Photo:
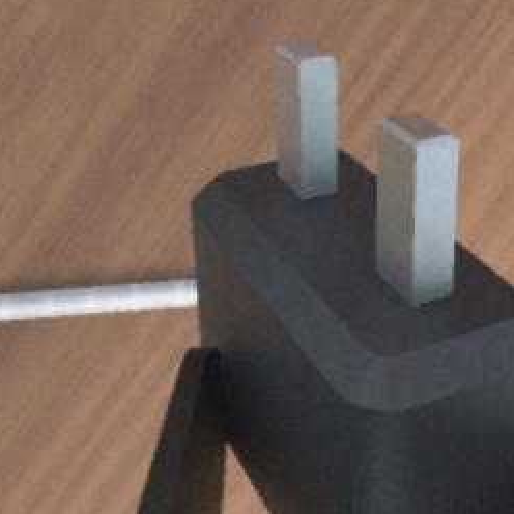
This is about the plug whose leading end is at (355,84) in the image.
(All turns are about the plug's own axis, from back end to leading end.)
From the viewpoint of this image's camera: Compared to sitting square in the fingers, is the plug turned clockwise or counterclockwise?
Counterclockwise
